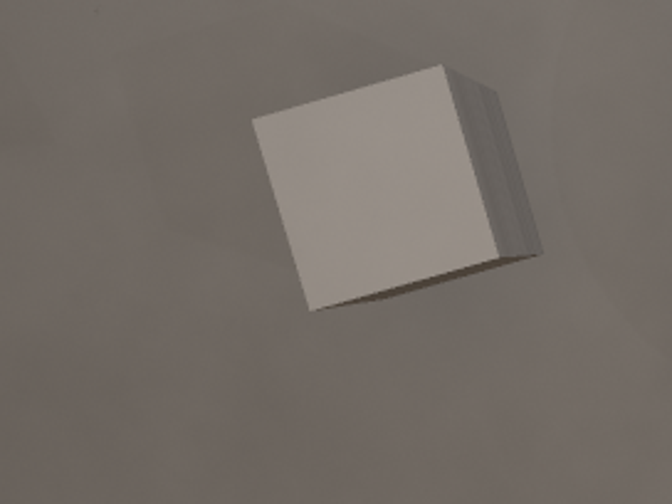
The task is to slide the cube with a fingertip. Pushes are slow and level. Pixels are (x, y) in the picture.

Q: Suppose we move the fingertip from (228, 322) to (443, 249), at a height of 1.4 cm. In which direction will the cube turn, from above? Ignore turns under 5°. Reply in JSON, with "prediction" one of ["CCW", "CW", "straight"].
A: {"prediction": "CCW"}
